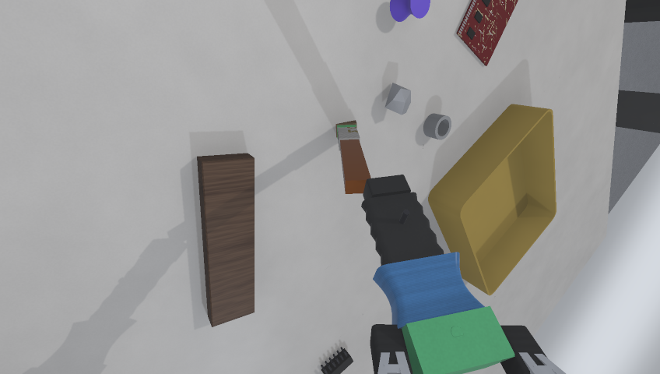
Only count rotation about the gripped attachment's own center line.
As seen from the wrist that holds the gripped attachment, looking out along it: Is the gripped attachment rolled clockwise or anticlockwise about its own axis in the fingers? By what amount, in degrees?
clockwise, 3°
